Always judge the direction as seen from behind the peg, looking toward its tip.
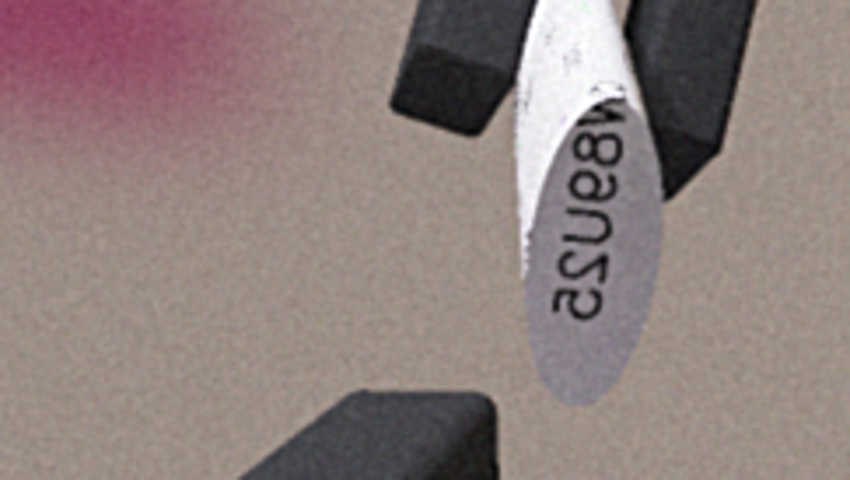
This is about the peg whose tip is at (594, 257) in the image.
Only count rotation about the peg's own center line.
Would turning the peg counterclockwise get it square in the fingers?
Yes
